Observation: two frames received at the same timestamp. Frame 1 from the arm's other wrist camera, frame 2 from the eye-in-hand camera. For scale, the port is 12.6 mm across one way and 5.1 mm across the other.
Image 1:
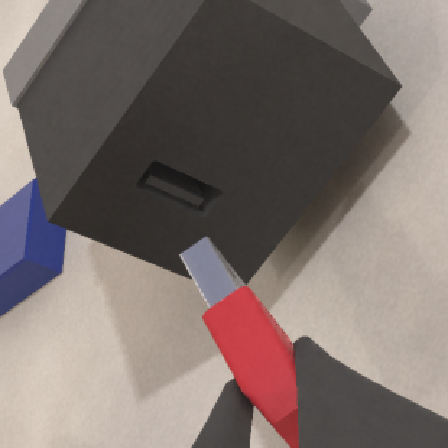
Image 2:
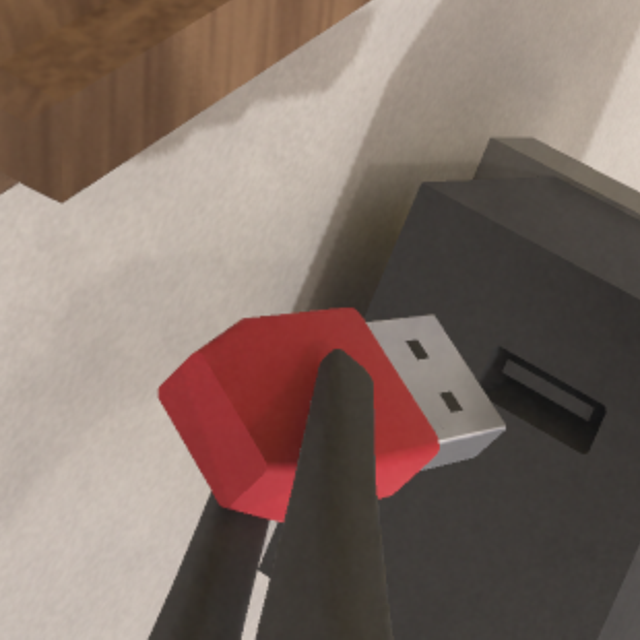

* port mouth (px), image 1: [179, 189]
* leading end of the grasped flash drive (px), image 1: [212, 269]
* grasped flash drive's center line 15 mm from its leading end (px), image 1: [254, 341]
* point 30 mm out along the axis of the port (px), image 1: [235, 323]
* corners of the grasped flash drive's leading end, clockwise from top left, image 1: [178, 254], [206, 234], [245, 284], [218, 302]
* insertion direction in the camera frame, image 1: [-0.29, -0.54, 0.79]
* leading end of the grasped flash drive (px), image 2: [453, 385]
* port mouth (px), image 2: [540, 399]
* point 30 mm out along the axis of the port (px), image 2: [385, 448]
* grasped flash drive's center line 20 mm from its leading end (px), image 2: [311, 410]
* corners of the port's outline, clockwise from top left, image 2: [495, 343], [608, 407], [586, 457], [474, 391]
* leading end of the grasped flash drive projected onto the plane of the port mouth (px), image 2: [525, 365]
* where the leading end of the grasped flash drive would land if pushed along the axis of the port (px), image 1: [186, 206]

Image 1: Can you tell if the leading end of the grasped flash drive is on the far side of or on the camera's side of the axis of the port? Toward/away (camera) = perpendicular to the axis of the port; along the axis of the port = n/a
far side

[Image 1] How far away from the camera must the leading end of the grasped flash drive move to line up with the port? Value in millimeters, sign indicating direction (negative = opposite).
-3.4

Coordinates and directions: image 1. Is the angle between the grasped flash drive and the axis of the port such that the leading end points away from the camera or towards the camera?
towards

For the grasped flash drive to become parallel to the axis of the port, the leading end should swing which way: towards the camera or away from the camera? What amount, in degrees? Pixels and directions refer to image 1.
3.9 degrees away

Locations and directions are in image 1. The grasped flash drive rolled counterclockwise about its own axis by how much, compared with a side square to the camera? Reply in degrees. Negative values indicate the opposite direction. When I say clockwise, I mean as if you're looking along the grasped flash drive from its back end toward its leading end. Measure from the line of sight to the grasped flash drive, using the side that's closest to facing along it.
6.1

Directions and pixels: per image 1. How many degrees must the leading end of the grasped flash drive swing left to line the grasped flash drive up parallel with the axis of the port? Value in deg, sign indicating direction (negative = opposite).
-5.4

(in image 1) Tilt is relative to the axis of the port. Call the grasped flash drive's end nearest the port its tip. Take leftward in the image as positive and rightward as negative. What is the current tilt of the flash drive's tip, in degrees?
5.4°

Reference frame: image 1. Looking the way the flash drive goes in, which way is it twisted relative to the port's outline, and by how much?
Clockwise, 25.3°

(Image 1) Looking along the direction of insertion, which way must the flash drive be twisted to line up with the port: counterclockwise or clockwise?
counterclockwise

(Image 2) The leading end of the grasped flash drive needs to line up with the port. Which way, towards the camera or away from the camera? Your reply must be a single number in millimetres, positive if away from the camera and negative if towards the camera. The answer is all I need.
-0.6
